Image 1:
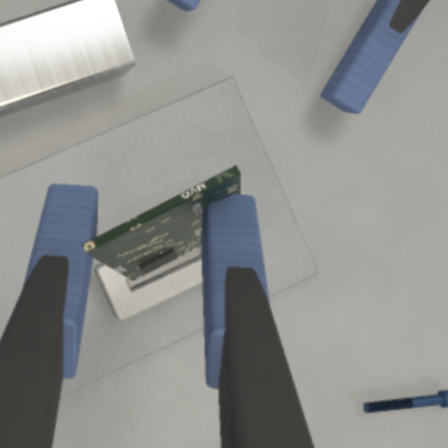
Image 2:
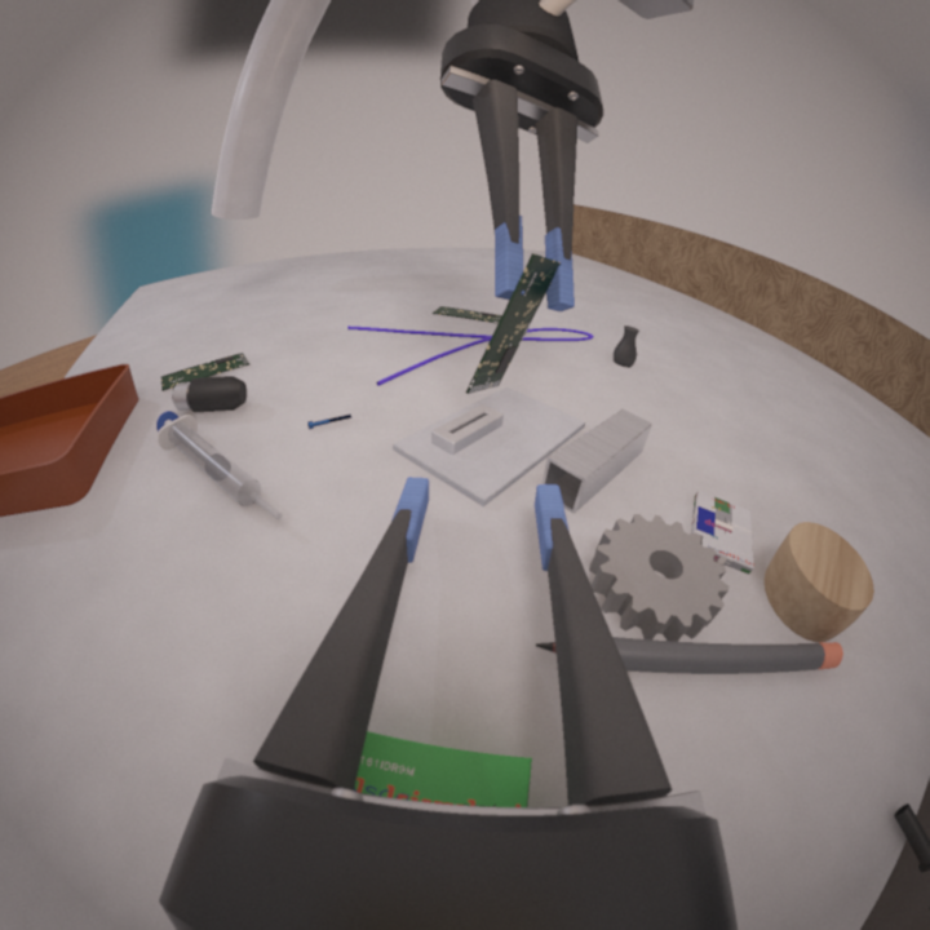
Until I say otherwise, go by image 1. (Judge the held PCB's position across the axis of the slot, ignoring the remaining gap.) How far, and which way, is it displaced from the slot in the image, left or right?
3 mm left

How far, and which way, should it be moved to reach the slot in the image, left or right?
3 mm right

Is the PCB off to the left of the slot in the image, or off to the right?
It's off to the left.

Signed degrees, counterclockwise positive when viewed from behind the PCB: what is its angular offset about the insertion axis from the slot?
+2.3

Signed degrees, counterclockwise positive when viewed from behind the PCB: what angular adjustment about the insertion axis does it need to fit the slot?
-2.3

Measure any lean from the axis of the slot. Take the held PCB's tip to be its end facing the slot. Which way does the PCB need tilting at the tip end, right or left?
Left

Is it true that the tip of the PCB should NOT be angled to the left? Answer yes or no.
no

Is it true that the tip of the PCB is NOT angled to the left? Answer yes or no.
yes

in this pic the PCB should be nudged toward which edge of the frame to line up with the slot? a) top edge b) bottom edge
b

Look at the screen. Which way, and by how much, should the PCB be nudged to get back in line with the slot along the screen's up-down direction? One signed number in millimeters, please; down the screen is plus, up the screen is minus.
+3 mm

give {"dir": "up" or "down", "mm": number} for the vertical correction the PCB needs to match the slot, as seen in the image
{"dir": "down", "mm": 3}

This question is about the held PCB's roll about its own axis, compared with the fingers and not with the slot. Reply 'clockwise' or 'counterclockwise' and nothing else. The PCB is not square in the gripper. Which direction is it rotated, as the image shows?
counterclockwise

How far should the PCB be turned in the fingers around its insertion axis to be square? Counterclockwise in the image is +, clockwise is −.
-30.1°

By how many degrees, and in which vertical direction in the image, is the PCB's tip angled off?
7.7° down

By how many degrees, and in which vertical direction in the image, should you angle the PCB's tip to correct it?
7.7° up
